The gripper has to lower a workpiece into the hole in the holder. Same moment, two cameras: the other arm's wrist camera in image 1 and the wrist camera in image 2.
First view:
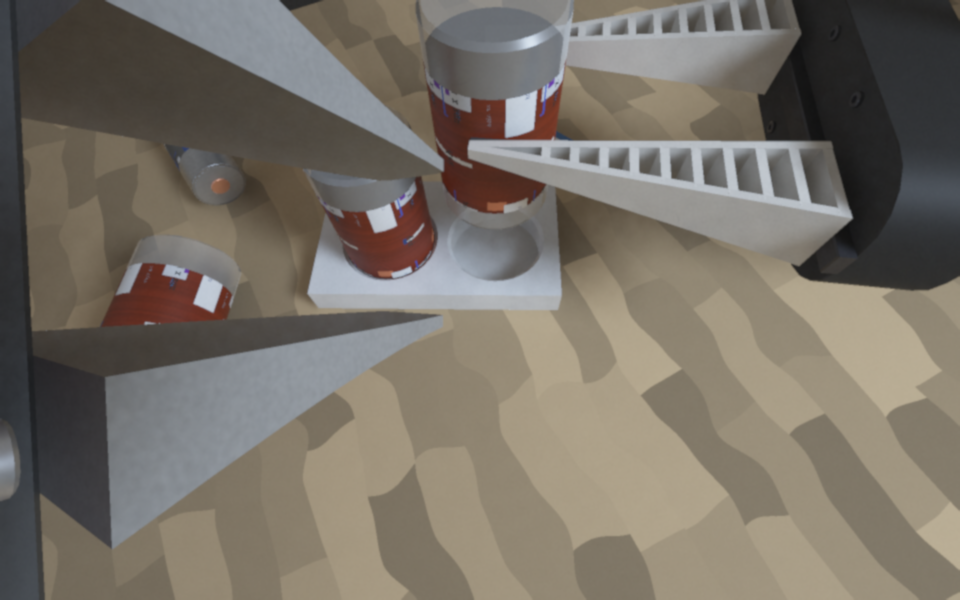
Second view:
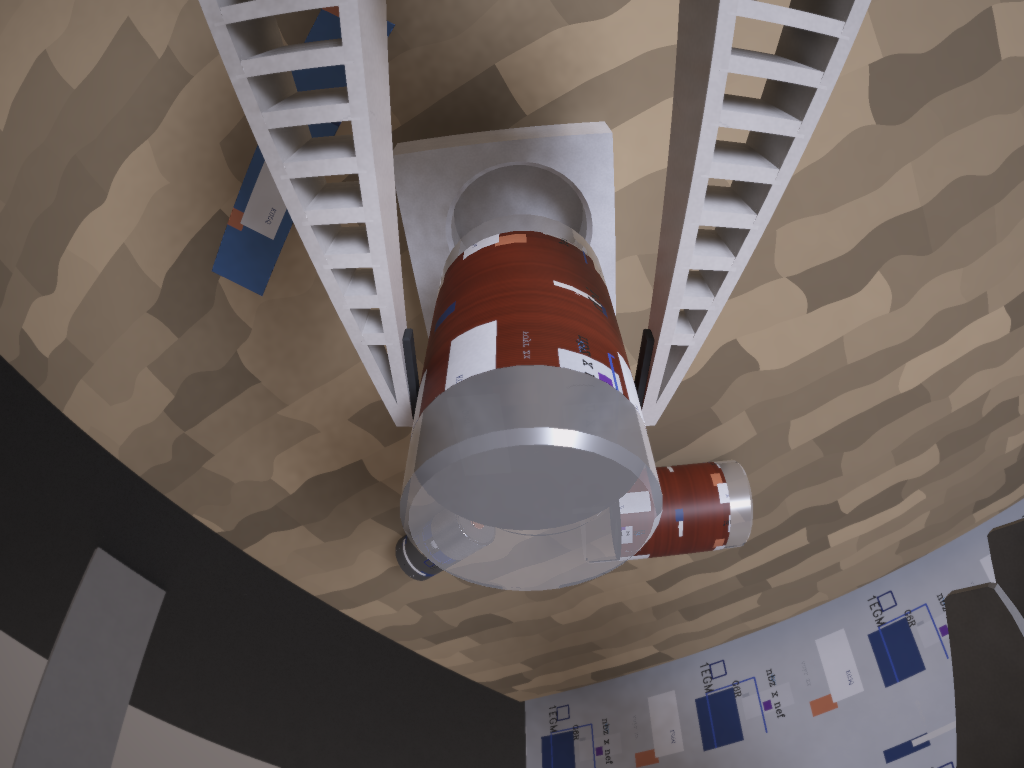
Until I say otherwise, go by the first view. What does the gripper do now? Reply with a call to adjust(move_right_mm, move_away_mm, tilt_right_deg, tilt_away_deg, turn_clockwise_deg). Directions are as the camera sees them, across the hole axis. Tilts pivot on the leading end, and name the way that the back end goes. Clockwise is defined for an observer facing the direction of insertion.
adjust(0.0, 0.0, 0, 0, 0)
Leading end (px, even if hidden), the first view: [495, 189]
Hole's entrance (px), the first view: [495, 239]
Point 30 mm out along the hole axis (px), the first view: [495, 207]
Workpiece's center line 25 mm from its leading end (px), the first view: [495, 153]
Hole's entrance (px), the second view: [519, 231]
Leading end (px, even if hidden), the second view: [522, 286]
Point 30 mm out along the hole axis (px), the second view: [521, 266]
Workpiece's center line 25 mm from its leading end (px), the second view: [524, 329]
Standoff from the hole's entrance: 44.1 mm
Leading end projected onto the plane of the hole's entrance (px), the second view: [519, 231]
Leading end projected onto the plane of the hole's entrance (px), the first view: [495, 239]
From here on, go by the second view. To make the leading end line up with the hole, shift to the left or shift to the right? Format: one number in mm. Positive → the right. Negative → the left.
0.0
